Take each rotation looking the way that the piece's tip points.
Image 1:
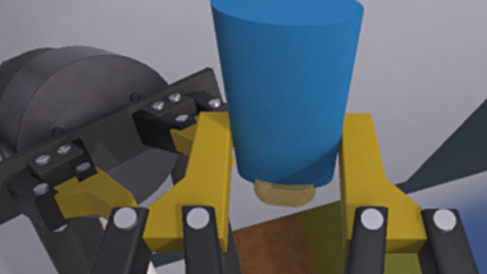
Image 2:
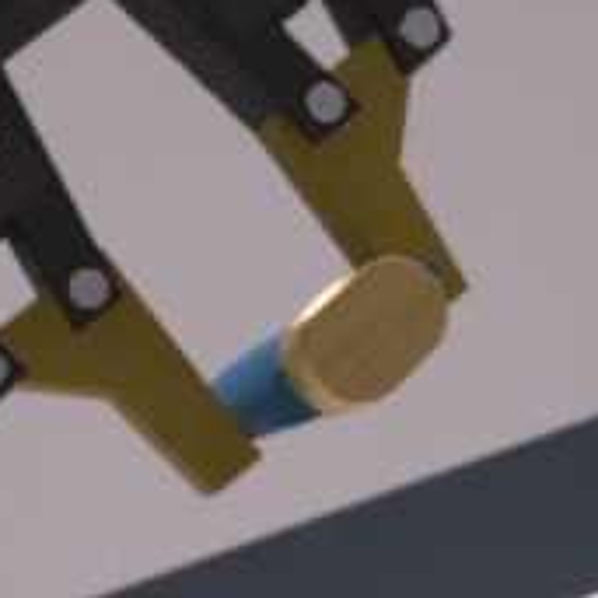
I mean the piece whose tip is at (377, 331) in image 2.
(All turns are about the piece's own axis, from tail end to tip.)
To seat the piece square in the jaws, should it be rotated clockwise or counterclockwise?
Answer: counterclockwise
